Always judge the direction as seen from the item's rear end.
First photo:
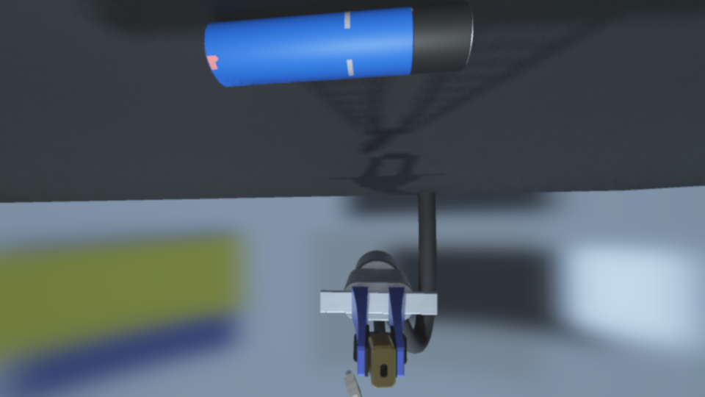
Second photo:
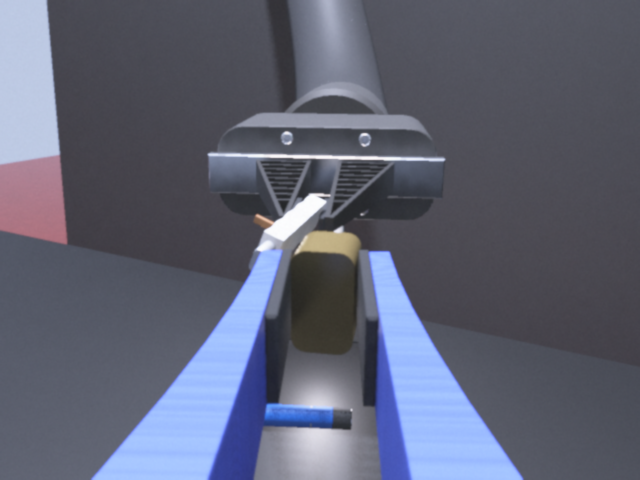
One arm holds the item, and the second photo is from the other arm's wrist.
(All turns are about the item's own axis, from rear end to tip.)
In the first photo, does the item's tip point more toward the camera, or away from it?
away
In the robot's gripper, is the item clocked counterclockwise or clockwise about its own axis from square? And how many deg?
counterclockwise, 22.1°
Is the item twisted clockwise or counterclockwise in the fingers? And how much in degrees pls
counterclockwise, 22.1°
